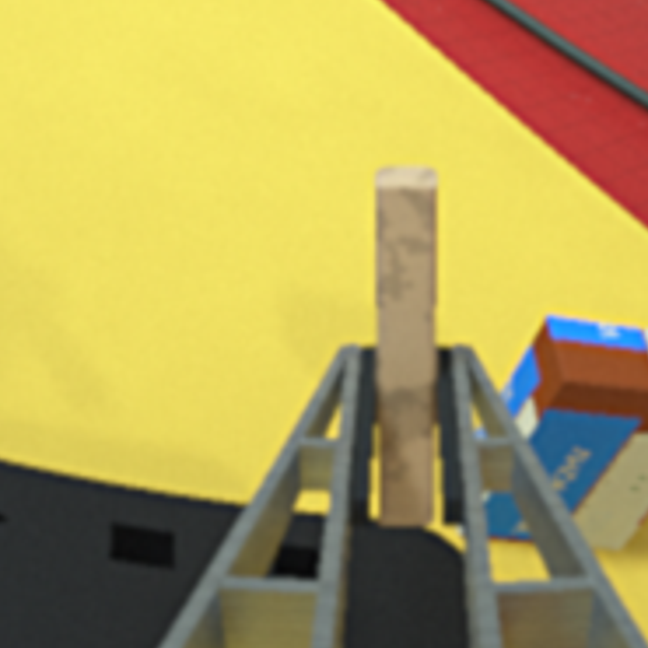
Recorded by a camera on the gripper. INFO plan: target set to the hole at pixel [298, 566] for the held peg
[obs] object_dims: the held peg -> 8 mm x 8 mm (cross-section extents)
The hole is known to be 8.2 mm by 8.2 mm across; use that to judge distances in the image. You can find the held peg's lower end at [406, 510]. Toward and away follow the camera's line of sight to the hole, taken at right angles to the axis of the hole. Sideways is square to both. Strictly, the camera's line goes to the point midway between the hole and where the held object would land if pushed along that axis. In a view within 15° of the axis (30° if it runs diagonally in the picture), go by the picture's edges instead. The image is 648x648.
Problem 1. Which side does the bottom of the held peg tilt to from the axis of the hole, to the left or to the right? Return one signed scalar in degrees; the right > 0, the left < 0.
24

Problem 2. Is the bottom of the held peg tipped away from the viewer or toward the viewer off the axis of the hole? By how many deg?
toward, 9°

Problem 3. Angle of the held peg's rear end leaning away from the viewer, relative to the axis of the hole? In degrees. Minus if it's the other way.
9

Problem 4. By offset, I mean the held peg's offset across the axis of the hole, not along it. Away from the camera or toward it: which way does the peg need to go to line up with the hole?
toward

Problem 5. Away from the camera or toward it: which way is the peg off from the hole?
away

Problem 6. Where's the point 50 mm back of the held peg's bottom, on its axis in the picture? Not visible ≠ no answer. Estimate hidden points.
[406, 204]

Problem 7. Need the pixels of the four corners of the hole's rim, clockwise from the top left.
[271, 542], [322, 548], [326, 590], [274, 585]

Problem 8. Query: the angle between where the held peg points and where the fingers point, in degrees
90°

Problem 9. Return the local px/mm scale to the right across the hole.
6.5

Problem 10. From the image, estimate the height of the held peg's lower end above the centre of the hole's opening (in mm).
18.9 mm

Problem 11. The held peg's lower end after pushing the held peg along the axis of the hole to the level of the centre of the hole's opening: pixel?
[365, 573]
